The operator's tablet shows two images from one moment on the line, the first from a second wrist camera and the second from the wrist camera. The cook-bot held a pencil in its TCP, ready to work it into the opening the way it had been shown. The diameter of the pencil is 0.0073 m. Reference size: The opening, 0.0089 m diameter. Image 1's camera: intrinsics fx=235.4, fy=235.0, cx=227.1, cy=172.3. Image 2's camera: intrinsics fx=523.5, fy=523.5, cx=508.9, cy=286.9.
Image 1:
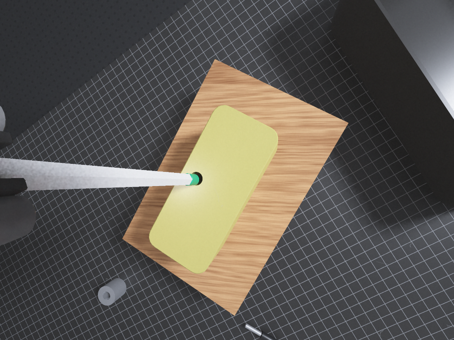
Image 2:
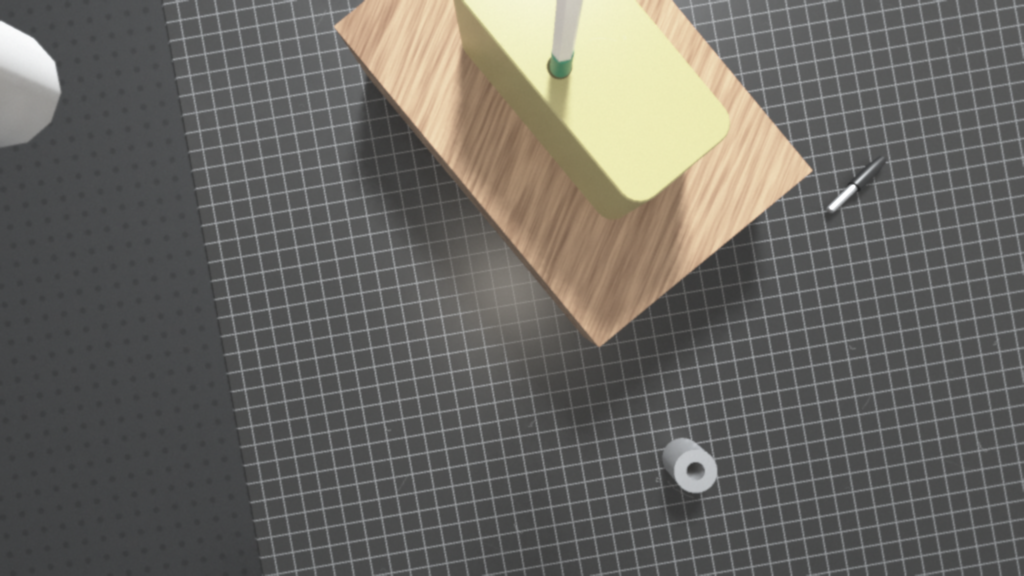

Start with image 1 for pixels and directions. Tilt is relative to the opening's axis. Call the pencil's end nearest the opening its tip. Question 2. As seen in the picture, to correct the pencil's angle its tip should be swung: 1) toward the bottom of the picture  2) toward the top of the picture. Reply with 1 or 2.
2
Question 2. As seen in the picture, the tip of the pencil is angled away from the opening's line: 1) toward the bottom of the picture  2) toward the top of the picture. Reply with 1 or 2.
1
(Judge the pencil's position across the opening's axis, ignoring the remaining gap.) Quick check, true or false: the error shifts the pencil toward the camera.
False
